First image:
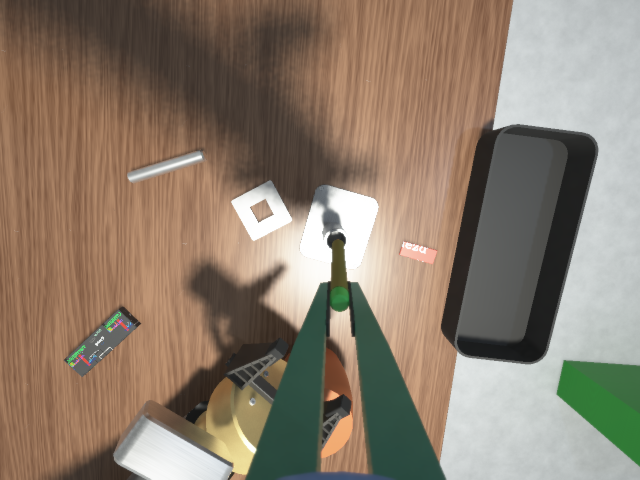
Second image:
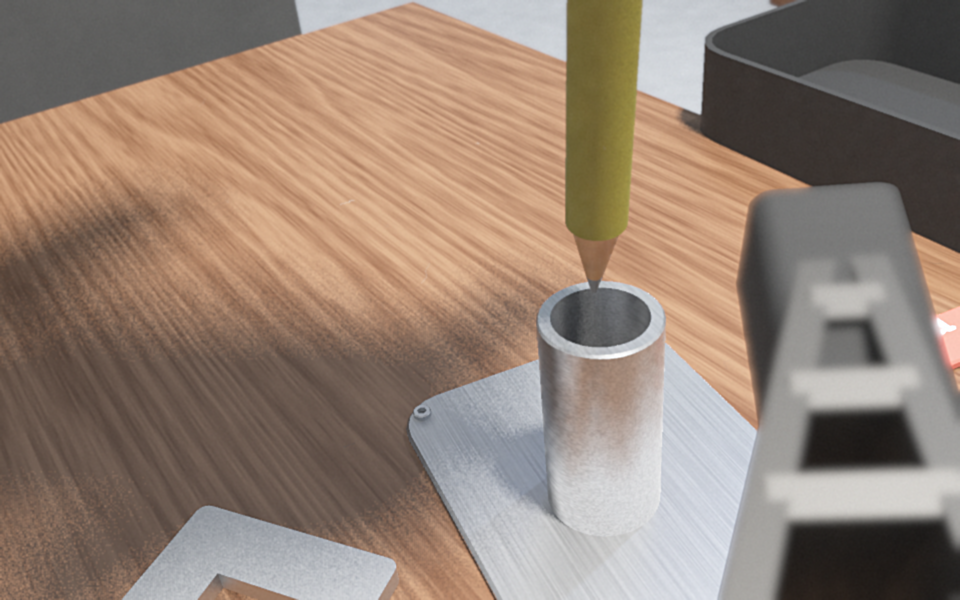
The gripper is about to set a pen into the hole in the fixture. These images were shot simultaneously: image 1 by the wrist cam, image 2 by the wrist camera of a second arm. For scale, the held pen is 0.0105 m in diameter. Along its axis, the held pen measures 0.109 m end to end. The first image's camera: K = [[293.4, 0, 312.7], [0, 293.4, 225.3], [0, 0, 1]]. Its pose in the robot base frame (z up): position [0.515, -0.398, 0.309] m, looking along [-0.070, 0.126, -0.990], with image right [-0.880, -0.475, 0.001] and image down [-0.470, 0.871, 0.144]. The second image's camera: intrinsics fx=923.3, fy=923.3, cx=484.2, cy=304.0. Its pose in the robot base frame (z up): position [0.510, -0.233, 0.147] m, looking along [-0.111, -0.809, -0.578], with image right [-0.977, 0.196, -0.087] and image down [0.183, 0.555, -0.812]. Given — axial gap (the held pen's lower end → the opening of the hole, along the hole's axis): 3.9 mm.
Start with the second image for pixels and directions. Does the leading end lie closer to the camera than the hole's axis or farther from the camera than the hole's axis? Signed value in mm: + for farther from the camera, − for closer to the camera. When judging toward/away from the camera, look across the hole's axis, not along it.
2.4
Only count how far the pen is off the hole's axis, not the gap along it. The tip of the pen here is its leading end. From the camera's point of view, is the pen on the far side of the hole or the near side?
The far side
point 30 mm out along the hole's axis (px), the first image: (339, 248)
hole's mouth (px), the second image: (600, 316)
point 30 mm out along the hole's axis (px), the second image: (597, 166)
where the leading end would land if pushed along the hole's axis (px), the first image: (337, 238)
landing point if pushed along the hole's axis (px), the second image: (594, 308)
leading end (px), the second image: (593, 291)
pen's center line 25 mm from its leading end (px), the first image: (338, 249)
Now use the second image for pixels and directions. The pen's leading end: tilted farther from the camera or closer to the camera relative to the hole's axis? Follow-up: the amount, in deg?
9° farther
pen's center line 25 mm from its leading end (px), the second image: (598, 178)
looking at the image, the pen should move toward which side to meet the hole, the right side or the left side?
the right side
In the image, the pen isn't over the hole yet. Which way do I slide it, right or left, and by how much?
Right, 1.1 mm
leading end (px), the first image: (337, 239)
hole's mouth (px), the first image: (336, 241)
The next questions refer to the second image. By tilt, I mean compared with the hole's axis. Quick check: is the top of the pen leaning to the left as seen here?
No.
